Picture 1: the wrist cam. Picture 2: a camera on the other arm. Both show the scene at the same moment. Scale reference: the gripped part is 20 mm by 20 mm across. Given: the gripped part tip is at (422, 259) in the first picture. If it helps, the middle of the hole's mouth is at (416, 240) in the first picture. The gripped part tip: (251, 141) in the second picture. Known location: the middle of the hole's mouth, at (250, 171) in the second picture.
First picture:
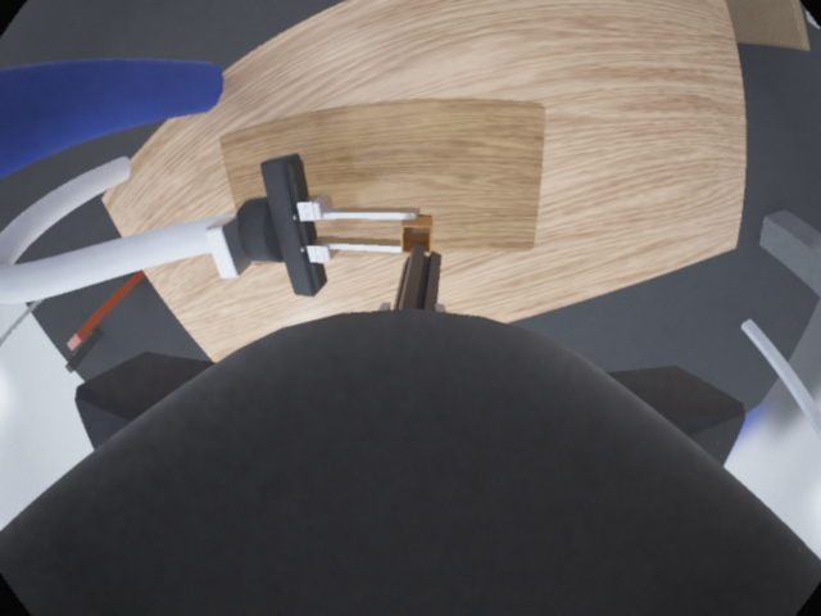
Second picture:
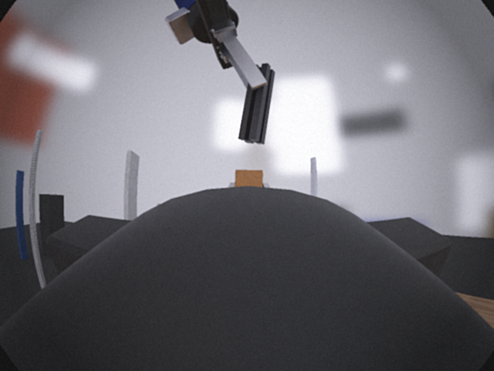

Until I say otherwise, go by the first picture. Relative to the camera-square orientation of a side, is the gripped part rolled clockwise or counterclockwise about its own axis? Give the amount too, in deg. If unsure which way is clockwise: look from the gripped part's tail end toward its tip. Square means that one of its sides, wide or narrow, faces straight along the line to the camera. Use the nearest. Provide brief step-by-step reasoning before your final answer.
Across its tip, its midline runs from (409, 253) to (435, 264)
Square to the camera, that would run from (408, 256) to (436, 261)
So it's rolled about 18° clockwise
Answer: 18° clockwise

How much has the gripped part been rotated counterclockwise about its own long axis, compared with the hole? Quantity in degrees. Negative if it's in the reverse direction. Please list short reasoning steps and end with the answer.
Across its tip, its midline runs from (409, 253) to (435, 264)
Matched to the hole, that would run from (408, 257) to (436, 260)
So it's rolled about 24° clockwise
Answer: -24

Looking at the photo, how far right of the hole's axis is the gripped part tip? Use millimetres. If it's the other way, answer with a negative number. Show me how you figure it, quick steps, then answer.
Tip at (422, 259), hole at (416, 240)
Gap along the axis ≈ 31.0 mm
Pushed straight in, it lands at (422, 240)
Its miss has a component of 5.3 px right
Scale that way ≈ 1.28 px/mm
Offset = 5.3 / 1.28 = 4.1 mm
Answer: 4.1

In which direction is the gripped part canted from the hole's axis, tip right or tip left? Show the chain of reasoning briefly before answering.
Tip at (422, 259)
30 mm back along its center line: (417, 287)
If it were straight, that would be at (423, 282)
The difference has a component of 5.4 px left
At about 1.61 px/mm, that's 5.4 / 1.61 = 3.4 mm
Its tail end leans asin(3.4 / 30) = 7° that way, so its tip points right
Answer: right

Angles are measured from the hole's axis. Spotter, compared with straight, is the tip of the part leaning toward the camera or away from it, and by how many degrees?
Toward the camera, 8°

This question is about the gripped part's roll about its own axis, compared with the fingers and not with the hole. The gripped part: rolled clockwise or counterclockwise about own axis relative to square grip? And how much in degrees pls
24° clockwise

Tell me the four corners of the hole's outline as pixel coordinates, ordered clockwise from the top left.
(403, 227), (431, 227), (429, 252), (403, 251)

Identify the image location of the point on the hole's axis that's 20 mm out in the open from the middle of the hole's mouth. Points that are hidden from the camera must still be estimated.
(416, 251)

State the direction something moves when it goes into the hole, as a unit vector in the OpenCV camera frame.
[0.01, -0.61, 0.80]

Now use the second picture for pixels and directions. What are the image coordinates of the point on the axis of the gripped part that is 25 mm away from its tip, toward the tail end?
(255, 118)

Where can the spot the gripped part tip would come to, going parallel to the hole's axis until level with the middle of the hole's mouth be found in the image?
(250, 172)

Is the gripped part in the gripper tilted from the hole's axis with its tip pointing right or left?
left

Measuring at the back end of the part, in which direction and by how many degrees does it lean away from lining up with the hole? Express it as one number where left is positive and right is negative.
-7°
